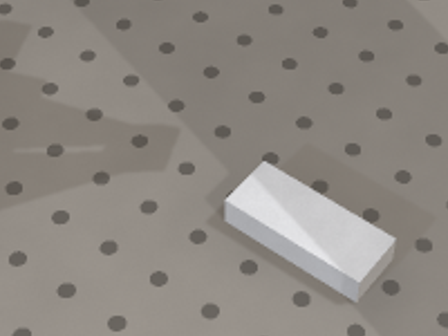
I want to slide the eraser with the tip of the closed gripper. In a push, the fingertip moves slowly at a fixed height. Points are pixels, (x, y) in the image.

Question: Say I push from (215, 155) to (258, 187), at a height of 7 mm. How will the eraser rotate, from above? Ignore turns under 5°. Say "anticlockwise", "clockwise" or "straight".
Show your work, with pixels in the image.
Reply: In the image, it goes mostly right.
The center of mass is at (309, 230).
The push's line passes through the center of mass.
Pushing right, through the center of mass, slides it with almost no turn.
Answer: straight
